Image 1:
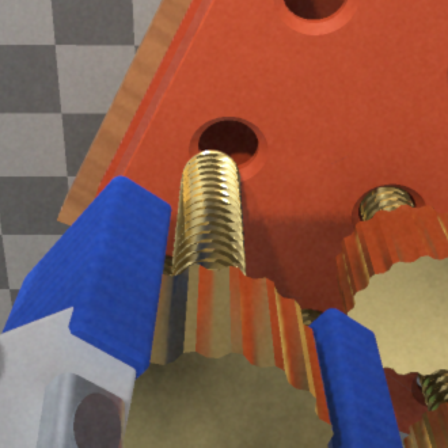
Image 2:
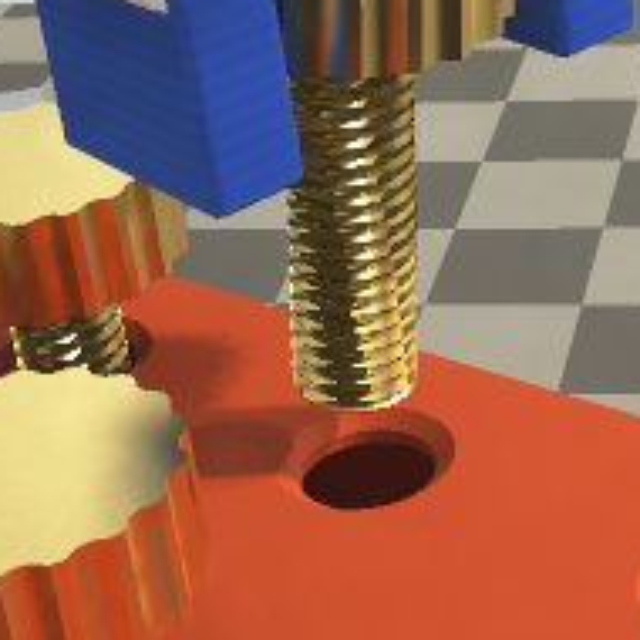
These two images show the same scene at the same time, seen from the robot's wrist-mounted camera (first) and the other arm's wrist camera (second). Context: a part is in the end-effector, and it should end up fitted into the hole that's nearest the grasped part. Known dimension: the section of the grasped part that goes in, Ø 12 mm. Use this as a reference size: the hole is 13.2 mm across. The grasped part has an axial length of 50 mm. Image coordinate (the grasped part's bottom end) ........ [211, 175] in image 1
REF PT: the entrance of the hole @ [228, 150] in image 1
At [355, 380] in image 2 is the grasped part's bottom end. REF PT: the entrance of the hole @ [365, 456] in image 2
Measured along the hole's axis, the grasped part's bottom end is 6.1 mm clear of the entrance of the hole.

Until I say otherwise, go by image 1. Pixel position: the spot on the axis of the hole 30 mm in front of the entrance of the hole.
[227, 280]
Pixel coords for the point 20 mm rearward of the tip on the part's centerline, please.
[209, 250]
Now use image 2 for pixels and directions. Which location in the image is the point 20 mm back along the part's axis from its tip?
[351, 196]
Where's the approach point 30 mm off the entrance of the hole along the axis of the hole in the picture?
[320, 171]
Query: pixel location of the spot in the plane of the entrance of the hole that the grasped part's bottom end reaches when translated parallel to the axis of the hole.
[363, 434]
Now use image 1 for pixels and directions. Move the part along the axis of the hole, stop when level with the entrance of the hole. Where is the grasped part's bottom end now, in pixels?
[212, 154]
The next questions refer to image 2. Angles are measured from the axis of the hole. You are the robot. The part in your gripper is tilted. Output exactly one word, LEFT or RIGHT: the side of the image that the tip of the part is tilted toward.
LEFT
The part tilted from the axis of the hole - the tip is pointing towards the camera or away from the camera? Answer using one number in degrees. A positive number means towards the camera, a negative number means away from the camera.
-4
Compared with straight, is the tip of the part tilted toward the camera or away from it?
The tip is tilted 4° away from the camera.
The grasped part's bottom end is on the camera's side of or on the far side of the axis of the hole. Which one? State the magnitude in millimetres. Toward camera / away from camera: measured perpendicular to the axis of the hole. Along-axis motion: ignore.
4 mm to the far side
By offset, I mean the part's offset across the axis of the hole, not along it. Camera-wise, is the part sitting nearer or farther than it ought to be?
farther
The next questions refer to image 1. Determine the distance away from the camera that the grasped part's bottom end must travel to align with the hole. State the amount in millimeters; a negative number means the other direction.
-1
